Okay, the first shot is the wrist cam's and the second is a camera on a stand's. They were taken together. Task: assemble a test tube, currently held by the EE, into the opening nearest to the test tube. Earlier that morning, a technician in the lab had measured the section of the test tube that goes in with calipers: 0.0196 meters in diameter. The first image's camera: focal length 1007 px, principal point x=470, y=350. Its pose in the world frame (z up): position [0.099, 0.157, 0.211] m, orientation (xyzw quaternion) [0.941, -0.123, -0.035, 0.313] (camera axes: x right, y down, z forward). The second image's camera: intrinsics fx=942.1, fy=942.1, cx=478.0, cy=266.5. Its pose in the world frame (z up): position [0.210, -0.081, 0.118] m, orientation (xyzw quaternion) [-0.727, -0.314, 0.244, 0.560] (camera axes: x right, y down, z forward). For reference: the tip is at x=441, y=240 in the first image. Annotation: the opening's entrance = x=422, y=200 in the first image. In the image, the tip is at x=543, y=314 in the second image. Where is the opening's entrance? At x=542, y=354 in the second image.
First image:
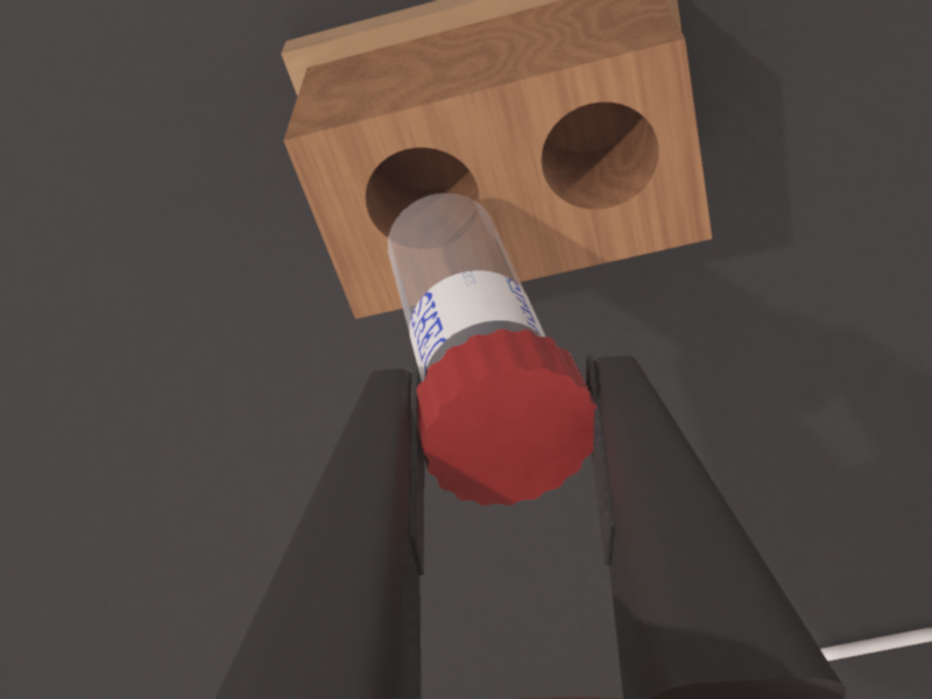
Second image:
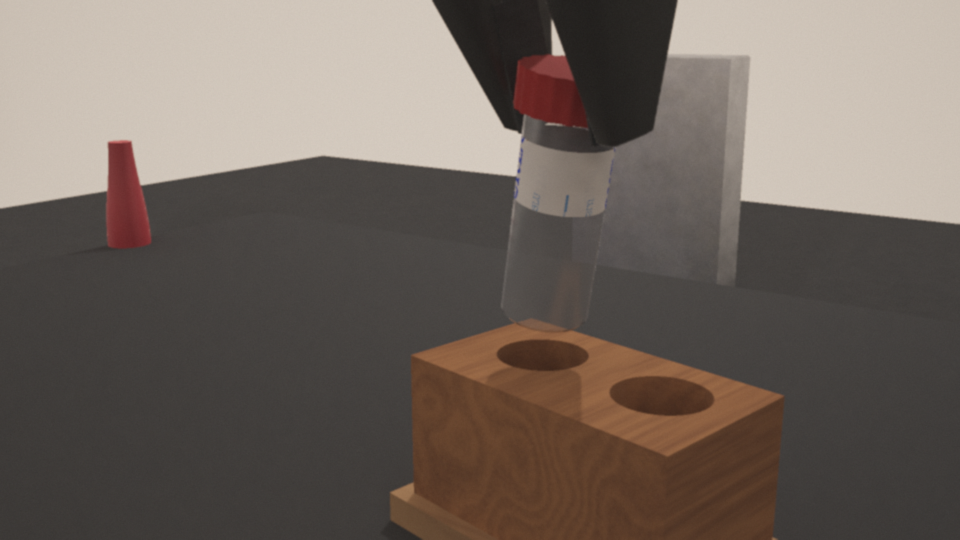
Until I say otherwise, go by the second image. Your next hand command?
Swing the test tube's rear end 6 degrees left and 9 degrees away from the camera, pivoting on its tip. Shift the test tube 4.1 mm away from the camera. Then slide it straight in.
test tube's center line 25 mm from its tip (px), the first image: x=468, y=316
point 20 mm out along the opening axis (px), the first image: x=419, y=255
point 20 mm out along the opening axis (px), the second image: x=543, y=271
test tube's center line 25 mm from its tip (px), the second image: x=558, y=210
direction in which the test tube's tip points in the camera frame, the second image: [-0.10, 0.91, 0.40]
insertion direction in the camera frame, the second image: [0.00, 0.97, 0.25]
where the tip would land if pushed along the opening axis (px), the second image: x=543, y=360
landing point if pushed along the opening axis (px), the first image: x=441, y=209
